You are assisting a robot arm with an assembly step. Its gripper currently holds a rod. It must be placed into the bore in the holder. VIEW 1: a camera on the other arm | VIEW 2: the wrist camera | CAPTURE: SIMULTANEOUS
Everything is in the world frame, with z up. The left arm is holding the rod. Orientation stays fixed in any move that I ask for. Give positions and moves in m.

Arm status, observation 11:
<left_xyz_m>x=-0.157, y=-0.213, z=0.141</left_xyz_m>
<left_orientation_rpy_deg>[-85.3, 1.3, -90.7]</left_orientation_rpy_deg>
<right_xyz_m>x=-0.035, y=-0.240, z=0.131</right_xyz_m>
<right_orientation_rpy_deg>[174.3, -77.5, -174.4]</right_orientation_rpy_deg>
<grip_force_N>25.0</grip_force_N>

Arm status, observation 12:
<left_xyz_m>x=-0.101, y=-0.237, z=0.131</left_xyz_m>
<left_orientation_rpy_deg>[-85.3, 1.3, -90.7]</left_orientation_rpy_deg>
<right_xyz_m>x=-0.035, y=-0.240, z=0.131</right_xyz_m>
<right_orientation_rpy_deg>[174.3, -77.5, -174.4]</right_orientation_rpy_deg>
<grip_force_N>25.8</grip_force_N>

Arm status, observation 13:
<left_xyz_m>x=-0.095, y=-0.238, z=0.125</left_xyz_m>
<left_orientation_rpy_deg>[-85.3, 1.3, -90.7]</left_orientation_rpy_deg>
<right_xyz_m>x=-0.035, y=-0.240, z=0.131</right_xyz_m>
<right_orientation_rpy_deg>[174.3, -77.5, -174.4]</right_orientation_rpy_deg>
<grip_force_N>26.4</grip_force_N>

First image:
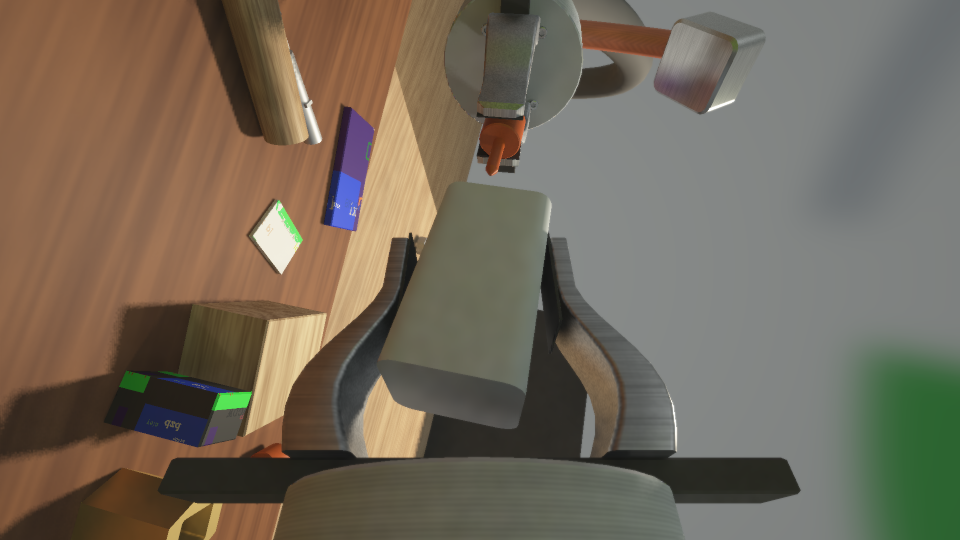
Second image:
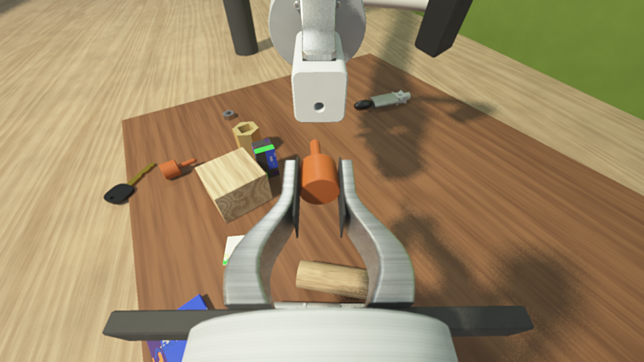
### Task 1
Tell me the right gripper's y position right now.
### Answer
-0.240 m
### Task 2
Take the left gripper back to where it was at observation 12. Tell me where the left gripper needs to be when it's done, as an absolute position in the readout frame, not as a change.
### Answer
x=-0.101, y=-0.237, z=0.131
